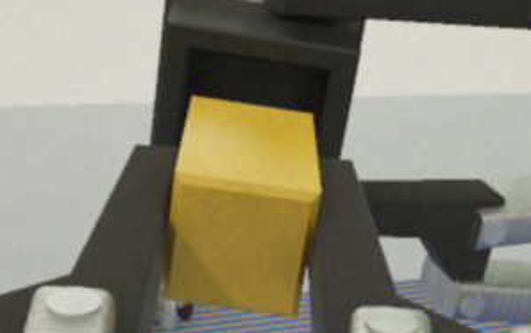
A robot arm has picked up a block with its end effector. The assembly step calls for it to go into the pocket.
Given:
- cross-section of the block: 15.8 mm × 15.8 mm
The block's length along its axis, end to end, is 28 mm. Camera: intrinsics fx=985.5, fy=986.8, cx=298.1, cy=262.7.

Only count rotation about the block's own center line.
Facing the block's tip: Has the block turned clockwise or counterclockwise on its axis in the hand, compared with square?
counterclockwise
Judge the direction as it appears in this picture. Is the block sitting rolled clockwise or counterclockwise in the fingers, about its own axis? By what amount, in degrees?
4 degrees clockwise
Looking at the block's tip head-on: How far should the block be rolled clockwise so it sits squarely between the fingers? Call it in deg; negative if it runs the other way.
4
